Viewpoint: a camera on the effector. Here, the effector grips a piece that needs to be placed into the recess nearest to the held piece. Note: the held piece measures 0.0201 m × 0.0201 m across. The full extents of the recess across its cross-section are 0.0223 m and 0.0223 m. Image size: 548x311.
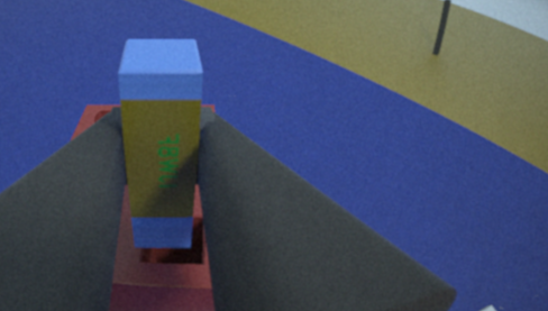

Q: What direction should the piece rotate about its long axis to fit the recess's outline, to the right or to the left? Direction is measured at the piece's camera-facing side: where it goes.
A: left

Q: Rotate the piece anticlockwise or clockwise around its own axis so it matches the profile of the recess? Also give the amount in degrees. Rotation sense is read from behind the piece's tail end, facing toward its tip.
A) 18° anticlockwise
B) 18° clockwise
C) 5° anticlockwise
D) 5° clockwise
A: D

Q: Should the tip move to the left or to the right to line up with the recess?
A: right

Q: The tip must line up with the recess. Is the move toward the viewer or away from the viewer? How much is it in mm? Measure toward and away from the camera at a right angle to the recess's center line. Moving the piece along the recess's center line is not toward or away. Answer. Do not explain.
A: toward, 3.3 mm

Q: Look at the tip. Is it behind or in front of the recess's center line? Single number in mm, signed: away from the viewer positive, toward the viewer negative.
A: 3.3

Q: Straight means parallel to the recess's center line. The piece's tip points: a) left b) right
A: a
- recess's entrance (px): (174, 238)
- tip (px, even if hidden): (162, 227)
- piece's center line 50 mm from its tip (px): (161, 125)
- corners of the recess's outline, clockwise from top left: (148, 214), (203, 216), (202, 263), (141, 260)
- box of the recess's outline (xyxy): [141, 214, 203, 263]
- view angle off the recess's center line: 33°
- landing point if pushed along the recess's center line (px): (163, 232)
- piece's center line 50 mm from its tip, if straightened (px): (150, 128)
